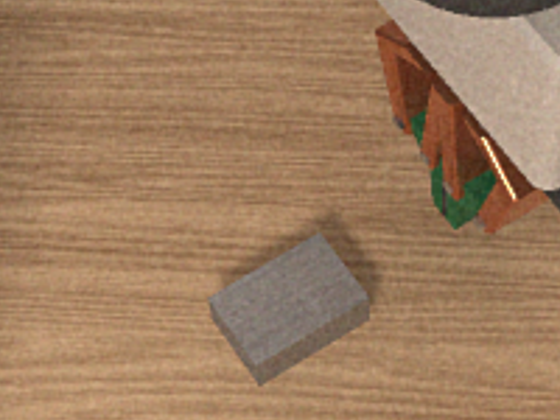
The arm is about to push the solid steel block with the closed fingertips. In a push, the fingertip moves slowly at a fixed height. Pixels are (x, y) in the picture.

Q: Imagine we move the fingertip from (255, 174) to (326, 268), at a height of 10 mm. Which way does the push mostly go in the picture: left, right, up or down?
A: down

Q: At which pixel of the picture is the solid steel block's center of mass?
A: (289, 308)

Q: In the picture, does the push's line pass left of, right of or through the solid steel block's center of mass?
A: Right of it

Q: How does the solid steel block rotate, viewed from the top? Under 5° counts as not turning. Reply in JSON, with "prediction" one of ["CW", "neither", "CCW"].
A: {"prediction": "CW"}
